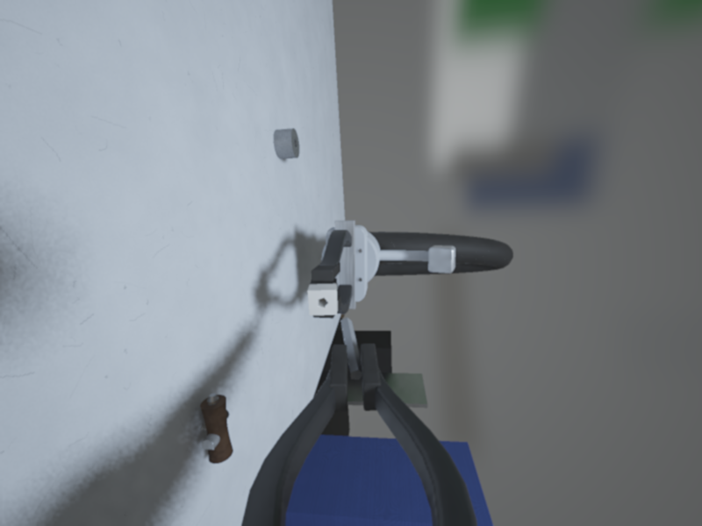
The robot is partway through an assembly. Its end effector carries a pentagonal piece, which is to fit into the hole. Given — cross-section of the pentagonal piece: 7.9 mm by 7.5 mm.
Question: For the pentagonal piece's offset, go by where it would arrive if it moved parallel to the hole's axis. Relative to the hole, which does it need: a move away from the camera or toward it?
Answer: toward

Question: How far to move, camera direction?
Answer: 8.4 mm toward the camera.

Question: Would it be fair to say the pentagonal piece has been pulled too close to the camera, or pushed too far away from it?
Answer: pushed

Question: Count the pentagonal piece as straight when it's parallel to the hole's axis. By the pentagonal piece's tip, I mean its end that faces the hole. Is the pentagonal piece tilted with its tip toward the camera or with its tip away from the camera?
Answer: It's tilted 7° with its tip toward the camera.

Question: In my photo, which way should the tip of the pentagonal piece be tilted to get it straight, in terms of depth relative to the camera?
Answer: Away from the camera

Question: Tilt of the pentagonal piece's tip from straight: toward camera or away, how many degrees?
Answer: Toward, 7°

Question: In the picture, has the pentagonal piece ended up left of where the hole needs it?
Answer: No

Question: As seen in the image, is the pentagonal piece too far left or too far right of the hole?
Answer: Too far right

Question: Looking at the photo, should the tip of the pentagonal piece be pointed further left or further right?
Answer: It should be pointed further right.
